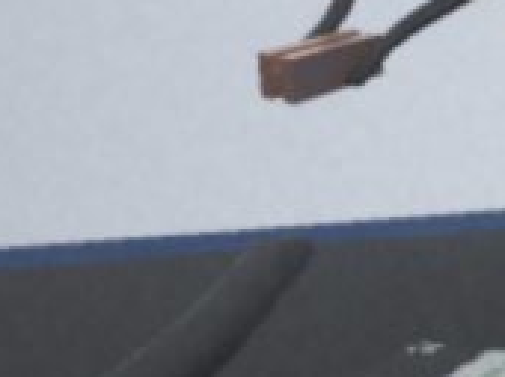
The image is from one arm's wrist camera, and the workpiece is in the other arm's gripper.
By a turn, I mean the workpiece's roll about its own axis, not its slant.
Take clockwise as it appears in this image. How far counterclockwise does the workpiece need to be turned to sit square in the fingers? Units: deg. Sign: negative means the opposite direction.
-13
